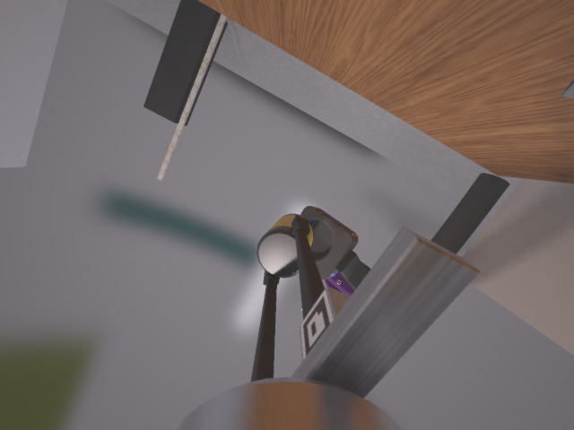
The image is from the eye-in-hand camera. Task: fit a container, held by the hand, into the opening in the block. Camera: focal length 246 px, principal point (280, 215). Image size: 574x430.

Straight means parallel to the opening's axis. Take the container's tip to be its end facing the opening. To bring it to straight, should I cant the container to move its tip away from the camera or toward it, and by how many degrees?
Tip toward the camera, 20.6°
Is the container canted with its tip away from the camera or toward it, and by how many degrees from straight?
Tip away from the camera, 20.6°
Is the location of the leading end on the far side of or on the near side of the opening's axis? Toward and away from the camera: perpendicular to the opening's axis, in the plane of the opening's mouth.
Far side
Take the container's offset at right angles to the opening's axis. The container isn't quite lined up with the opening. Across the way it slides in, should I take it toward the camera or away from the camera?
toward
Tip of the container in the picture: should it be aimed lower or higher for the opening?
lower
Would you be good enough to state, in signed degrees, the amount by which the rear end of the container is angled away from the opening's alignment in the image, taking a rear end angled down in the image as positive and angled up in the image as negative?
+17.4°
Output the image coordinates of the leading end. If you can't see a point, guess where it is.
(293, 232)
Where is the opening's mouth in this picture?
(313, 239)
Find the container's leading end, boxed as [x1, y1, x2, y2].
[276, 215, 311, 249]
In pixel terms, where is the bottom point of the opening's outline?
(313, 259)
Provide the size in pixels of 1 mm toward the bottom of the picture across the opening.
1.2
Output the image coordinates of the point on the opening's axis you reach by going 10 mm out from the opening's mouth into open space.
(308, 239)
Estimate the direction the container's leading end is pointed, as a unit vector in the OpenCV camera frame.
[0.22, -0.22, 0.95]
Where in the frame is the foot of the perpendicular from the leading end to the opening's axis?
(303, 239)
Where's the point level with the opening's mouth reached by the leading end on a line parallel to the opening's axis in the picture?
(304, 232)
